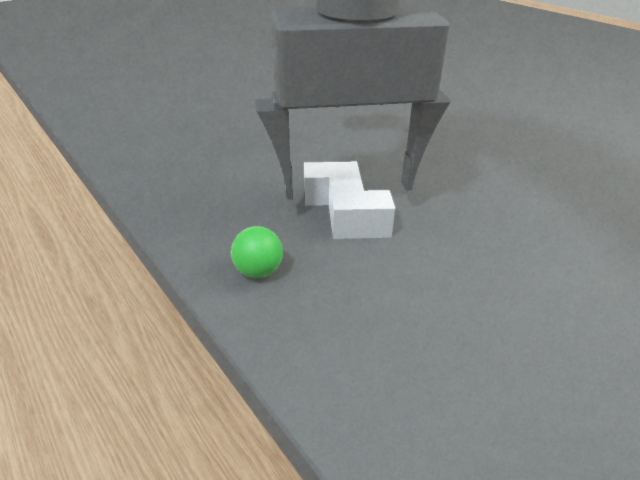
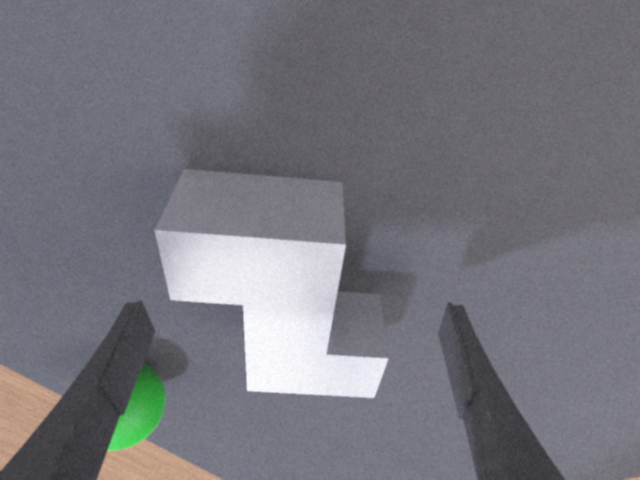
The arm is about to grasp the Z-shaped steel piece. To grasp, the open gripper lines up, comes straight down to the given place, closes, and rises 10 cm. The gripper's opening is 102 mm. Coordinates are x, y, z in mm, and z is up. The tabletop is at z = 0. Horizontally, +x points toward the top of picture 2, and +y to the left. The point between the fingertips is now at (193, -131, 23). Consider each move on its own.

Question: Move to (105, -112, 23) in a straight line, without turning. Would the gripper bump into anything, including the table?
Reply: Yes.

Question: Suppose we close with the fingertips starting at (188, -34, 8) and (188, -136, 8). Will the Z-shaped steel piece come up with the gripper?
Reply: No

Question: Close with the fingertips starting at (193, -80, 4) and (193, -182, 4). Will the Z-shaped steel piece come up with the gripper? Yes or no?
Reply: Yes

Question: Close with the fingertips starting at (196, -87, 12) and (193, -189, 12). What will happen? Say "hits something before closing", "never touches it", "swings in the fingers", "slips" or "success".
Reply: success

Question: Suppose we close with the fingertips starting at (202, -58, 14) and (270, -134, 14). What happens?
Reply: It slips out as the fingers close.

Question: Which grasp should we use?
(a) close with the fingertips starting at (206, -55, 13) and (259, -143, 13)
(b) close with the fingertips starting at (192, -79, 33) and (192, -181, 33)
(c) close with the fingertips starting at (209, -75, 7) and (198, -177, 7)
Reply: (c)

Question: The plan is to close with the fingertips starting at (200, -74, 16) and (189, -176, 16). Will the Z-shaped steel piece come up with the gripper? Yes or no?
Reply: Yes

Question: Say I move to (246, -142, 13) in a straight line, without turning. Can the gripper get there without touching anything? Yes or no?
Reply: Yes

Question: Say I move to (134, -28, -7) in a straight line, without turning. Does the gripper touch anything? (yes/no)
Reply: yes
